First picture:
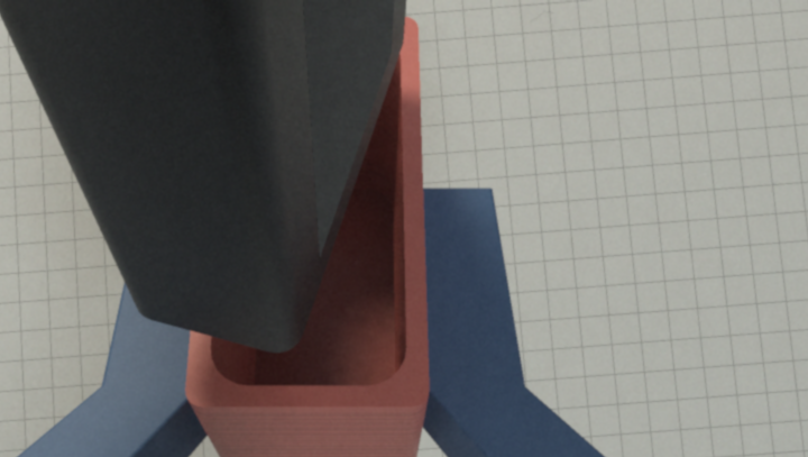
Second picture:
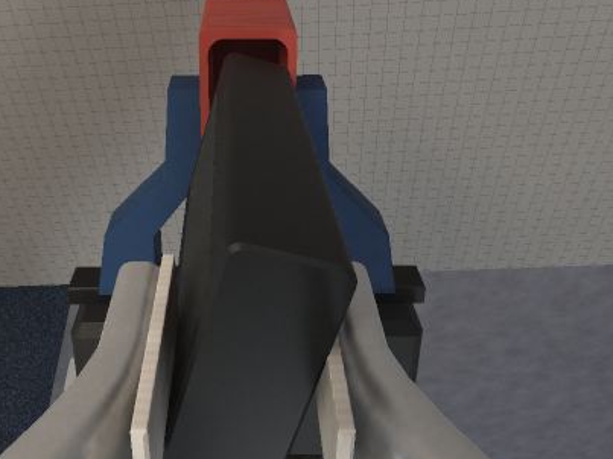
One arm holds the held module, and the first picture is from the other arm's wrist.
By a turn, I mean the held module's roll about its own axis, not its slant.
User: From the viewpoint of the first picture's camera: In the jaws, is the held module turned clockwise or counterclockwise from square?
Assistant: Clockwise
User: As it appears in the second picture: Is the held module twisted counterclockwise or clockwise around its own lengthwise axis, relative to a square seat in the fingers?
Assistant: Clockwise
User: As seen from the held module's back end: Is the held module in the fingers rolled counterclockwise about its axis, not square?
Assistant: No
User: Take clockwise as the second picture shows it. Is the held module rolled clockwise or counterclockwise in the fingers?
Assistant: Clockwise
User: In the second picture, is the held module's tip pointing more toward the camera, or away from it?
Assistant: Away
